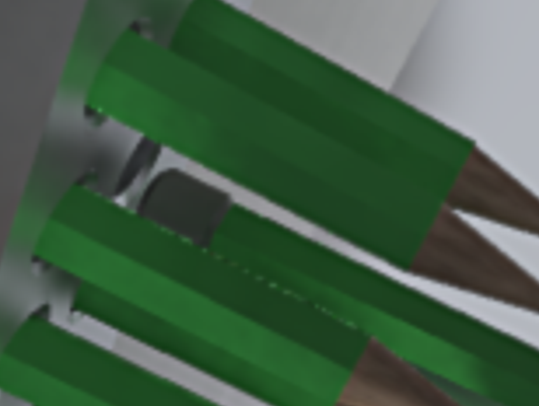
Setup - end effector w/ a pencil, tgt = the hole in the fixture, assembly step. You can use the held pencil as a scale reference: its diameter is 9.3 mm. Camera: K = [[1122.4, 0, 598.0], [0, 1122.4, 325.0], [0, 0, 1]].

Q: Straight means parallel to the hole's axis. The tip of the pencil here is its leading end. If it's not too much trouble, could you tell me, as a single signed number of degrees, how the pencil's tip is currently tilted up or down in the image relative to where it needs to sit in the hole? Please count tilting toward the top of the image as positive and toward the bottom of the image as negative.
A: -2°

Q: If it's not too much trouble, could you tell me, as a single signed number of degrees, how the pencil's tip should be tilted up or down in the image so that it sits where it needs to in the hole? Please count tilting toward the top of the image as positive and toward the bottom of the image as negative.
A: +2°

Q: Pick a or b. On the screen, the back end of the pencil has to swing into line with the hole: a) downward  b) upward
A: a

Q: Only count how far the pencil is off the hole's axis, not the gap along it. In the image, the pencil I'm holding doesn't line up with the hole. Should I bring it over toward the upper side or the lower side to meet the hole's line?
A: upper

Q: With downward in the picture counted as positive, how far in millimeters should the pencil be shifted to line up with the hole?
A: -3.4 mm
